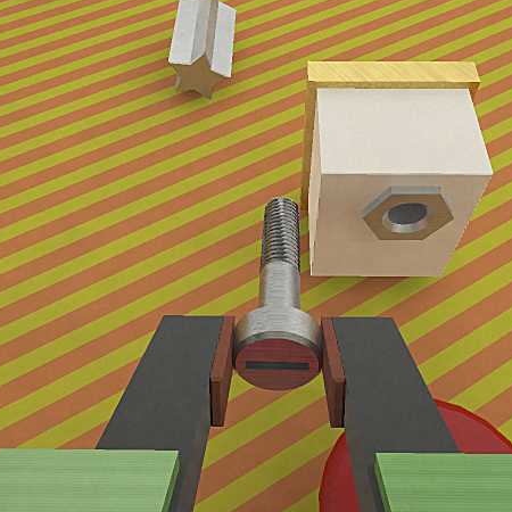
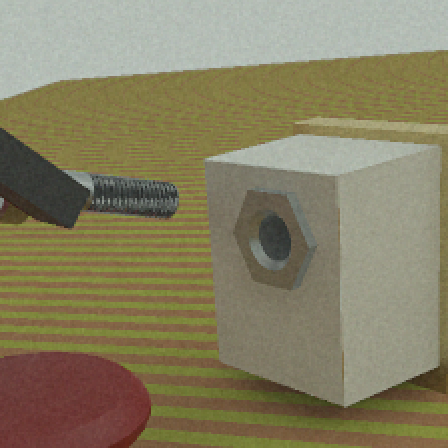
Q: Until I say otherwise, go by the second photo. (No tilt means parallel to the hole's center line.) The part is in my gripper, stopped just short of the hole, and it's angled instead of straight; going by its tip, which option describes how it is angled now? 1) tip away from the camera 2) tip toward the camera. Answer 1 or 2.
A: 1

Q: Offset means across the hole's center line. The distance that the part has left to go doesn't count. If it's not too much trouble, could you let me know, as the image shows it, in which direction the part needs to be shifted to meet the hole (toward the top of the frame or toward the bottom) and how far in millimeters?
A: Toward the bottom of the frame, 16.5 mm

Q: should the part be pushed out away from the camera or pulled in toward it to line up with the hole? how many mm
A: pulled in toward the camera, 33.5 mm

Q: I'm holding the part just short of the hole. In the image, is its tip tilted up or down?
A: Down
